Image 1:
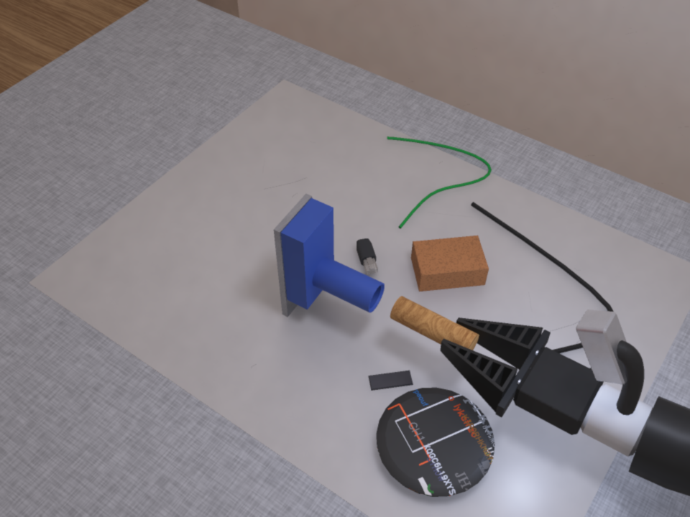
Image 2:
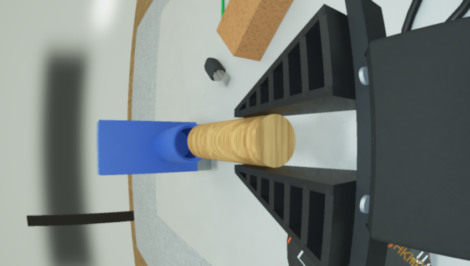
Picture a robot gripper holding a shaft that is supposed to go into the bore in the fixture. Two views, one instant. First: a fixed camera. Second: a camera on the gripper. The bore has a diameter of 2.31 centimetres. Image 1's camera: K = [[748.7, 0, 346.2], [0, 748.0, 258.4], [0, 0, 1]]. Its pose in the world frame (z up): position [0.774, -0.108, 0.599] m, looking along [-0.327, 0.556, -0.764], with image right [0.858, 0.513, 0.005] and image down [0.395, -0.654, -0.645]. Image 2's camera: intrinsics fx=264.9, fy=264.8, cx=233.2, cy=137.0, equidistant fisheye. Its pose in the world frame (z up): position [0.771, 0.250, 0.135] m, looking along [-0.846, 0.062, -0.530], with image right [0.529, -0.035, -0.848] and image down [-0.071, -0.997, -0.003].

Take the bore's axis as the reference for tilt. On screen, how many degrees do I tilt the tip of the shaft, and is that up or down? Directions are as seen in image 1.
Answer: 2°, down
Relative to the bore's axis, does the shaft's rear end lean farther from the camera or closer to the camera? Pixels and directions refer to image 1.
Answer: closer
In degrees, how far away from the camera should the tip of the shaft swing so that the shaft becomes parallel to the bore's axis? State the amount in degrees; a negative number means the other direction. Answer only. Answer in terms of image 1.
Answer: -3
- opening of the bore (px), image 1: (376, 297)
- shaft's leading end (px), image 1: (396, 307)
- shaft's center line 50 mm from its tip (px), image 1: (445, 332)
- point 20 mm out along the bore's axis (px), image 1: (396, 307)
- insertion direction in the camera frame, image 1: [-0.86, -0.40, 0.33]
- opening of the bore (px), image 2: (191, 142)
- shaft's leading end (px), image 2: (203, 141)
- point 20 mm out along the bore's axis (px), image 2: (203, 141)
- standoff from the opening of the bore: 21 mm
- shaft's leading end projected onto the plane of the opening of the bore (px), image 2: (191, 142)
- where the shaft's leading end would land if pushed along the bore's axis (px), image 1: (376, 297)
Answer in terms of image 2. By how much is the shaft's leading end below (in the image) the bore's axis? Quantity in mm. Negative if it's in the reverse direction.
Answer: 0
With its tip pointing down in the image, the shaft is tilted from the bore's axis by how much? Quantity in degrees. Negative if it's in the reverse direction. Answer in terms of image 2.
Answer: -3
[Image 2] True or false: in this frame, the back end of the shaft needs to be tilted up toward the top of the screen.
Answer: True
